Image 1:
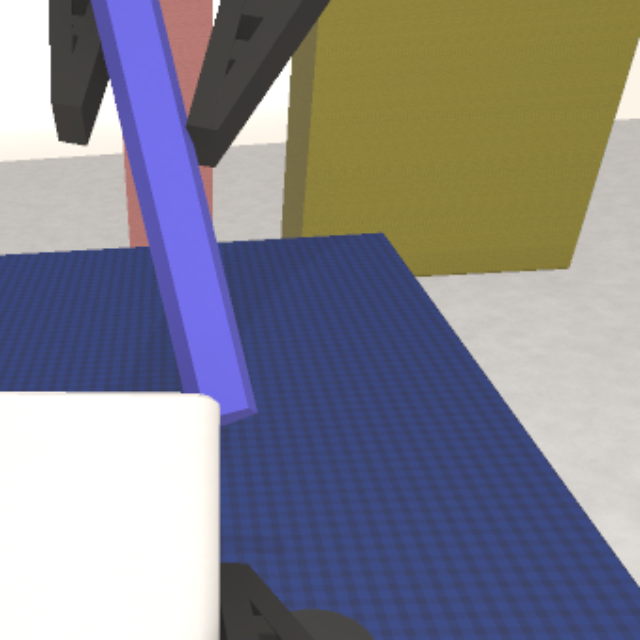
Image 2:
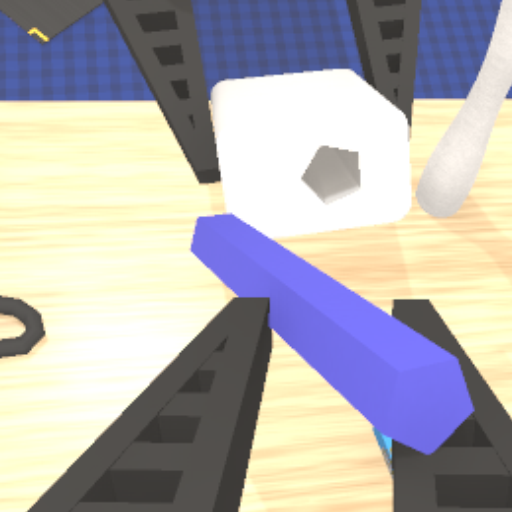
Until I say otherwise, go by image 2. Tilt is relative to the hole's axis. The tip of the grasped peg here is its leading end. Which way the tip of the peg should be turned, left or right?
It should be turned to the right.
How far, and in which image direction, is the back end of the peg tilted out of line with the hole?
15° to the right
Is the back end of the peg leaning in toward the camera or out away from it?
toward
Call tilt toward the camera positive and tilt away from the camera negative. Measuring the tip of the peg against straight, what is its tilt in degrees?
-4°
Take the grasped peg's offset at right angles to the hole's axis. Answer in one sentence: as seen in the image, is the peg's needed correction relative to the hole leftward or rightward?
Its needed correction is rightward.
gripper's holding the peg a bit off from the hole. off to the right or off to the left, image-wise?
to the left
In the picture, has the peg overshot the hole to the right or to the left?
It has overshot to the left.
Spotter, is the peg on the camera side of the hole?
No
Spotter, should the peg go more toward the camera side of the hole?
Yes
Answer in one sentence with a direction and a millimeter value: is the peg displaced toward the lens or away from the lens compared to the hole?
It is displaced 3.7 mm away from the lens.
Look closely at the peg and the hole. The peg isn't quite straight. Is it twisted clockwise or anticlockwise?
anticlockwise
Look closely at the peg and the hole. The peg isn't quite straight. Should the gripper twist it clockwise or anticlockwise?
clockwise
